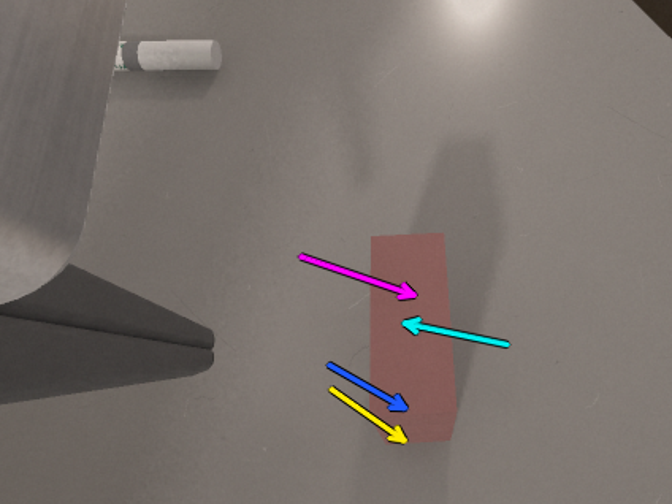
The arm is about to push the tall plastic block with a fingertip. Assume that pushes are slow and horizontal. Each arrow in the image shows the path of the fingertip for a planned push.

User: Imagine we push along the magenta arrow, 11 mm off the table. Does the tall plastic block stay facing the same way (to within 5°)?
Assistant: No
